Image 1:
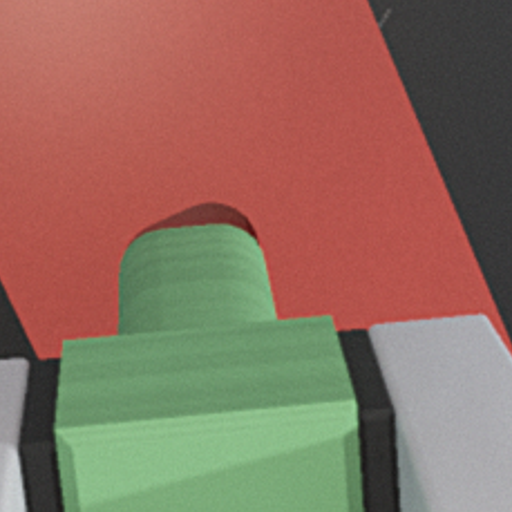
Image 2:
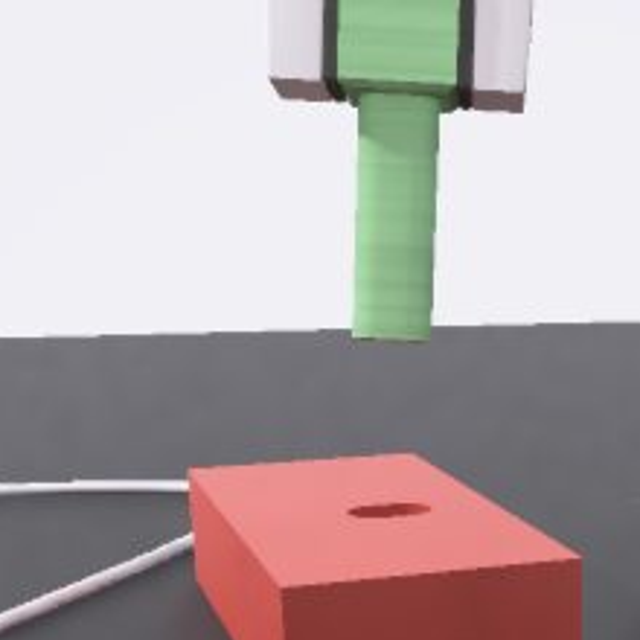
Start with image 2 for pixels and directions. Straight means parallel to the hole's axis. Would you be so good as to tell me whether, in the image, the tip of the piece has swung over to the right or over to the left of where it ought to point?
It has swung 4.1° over to the left.
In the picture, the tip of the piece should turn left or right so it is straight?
right
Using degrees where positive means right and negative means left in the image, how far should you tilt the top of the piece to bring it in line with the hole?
-4.1°
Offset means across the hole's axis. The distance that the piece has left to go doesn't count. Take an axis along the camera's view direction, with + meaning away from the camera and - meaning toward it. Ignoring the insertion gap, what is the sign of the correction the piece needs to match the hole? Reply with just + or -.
+
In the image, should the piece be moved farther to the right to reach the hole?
No
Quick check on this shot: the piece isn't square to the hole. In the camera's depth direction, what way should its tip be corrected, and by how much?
Away from the camera, 8.9°
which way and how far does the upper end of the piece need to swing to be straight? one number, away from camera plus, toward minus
-8.9°
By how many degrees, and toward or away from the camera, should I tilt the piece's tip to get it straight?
8.9 degrees, away from the camera.
